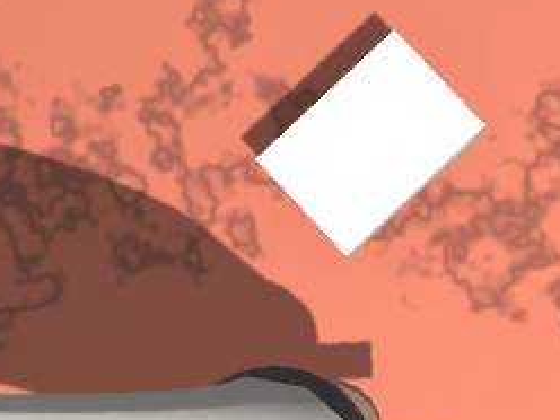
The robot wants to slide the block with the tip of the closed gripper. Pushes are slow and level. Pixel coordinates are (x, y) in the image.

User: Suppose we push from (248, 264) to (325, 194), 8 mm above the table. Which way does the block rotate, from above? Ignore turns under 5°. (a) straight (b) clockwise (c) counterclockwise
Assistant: a
